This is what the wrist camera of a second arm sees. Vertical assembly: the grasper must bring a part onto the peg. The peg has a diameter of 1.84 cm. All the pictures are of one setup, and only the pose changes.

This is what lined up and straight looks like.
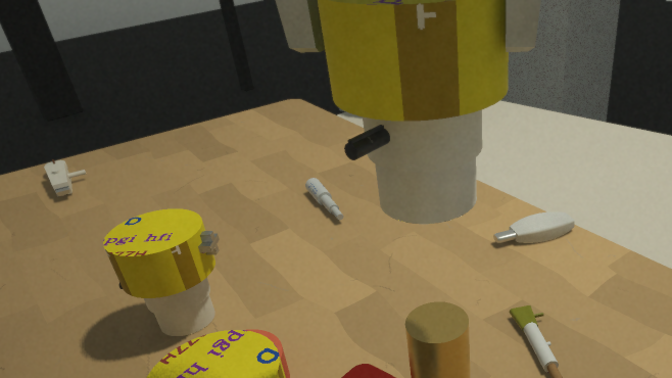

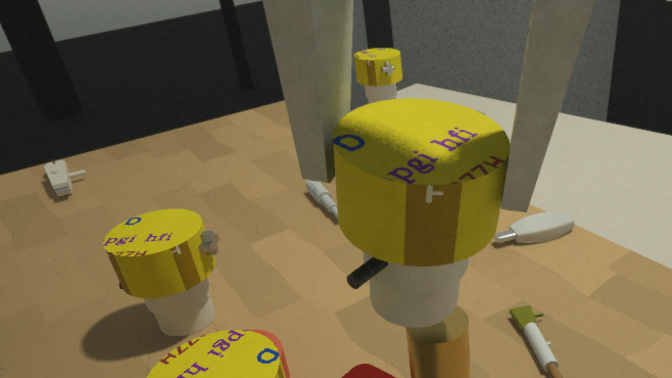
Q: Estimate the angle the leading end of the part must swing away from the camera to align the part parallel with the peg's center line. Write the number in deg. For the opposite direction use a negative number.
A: -6.9
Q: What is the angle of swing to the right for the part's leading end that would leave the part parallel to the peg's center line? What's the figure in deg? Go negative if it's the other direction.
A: 6.3
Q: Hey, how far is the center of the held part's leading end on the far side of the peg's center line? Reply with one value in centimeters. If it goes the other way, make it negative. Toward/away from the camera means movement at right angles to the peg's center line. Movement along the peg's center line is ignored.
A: -0.17
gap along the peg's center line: 1.13 cm

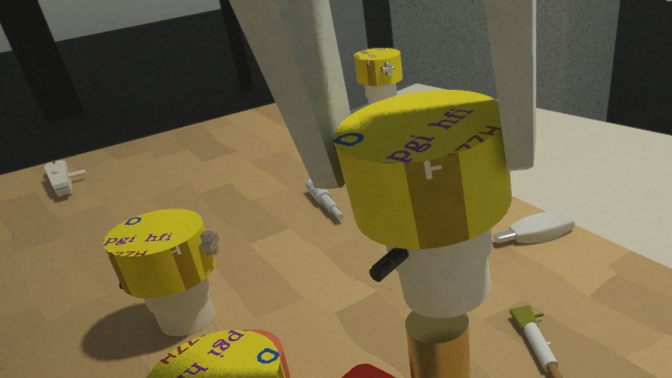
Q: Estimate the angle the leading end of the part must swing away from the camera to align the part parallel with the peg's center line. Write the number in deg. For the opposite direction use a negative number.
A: -2.5
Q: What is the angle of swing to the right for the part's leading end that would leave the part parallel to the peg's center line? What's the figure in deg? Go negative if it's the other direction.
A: -4.8
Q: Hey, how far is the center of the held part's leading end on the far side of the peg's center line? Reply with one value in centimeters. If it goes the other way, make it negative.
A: -0.14
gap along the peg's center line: 1.26 cm
